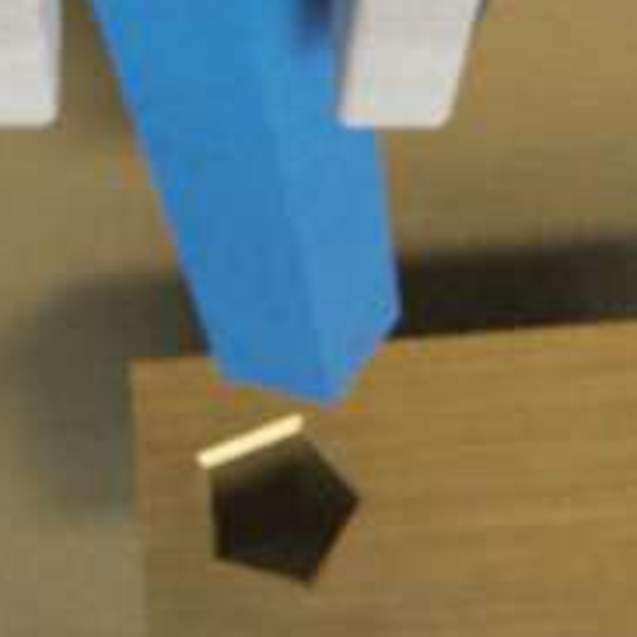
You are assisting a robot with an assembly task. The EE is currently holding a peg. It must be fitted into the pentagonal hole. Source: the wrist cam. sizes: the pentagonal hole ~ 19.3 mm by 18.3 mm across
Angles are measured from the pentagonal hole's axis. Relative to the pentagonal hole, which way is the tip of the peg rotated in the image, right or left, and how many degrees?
Right, 5 degrees

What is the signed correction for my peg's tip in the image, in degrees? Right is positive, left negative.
-5°

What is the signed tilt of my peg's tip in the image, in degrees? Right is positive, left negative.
5°

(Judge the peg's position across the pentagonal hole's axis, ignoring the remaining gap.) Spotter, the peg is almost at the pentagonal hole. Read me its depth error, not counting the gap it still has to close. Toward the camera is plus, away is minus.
-5.7 mm

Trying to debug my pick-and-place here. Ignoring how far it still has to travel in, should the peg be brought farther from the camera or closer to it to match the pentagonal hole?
Closer

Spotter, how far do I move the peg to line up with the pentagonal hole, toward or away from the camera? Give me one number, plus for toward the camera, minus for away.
+5.7 mm

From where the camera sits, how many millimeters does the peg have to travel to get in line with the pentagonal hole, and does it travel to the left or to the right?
3.2 mm, to the left

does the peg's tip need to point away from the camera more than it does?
yes

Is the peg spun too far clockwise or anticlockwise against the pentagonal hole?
clockwise
